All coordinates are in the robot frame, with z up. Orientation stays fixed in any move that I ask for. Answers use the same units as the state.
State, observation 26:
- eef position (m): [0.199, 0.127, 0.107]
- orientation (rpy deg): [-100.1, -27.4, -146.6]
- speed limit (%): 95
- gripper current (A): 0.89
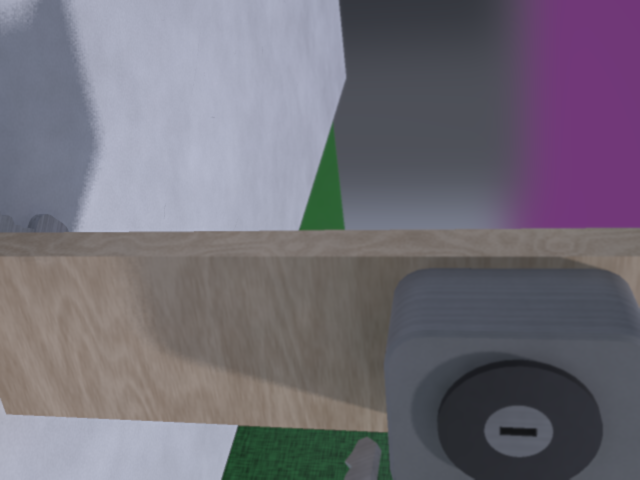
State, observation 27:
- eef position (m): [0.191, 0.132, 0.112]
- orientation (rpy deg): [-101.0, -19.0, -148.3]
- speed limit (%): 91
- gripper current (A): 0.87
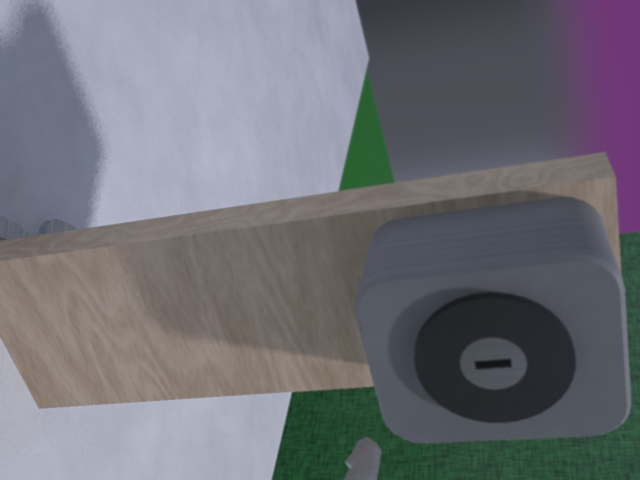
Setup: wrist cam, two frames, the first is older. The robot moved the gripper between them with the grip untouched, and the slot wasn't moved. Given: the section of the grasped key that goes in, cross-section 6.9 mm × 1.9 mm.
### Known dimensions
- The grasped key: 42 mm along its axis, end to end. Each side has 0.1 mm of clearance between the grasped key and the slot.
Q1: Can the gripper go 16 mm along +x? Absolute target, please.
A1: [0.207, 0.132, 0.112]
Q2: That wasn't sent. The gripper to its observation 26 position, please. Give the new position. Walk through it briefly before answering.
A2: Now at [0.191, 0.132, 0.112]
Move by [0.008, -0.005, -0.005]
x: 0.191 + 0.008 = 0.199
y: 0.132 - 0.005 = 0.127
z: 0.112 - 0.005 = 0.107
=> [0.199, 0.127, 0.107]
